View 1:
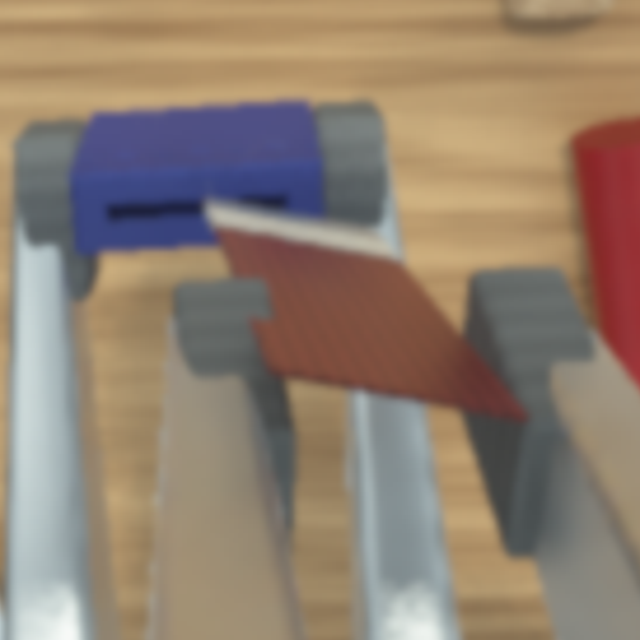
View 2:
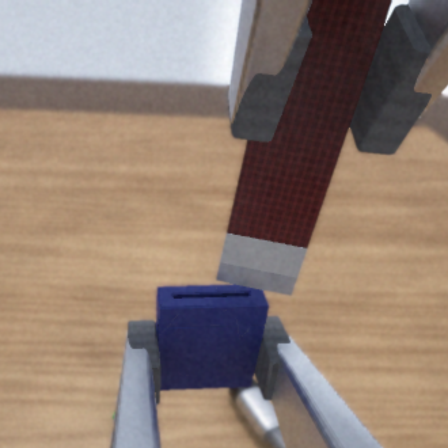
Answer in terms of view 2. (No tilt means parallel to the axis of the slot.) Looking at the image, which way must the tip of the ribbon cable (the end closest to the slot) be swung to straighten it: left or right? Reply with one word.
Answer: right

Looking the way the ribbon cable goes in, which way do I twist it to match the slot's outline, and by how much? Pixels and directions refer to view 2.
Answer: Counterclockwise, 16°

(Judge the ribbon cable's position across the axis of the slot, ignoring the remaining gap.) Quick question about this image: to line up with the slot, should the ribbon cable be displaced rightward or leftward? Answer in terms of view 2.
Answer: It should be displaced leftward.

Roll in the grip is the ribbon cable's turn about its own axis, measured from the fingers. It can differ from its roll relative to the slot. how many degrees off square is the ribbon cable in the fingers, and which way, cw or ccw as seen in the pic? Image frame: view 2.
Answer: 14° cw

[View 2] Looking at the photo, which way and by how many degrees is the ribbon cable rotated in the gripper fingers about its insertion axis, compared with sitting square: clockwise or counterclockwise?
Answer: clockwise, 14°

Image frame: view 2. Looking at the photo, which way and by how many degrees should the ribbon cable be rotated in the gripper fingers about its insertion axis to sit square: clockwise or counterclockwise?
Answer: counterclockwise, 14°

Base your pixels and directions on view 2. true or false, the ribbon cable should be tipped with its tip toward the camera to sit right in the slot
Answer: false

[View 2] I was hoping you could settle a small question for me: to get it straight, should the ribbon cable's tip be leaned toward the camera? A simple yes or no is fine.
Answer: No
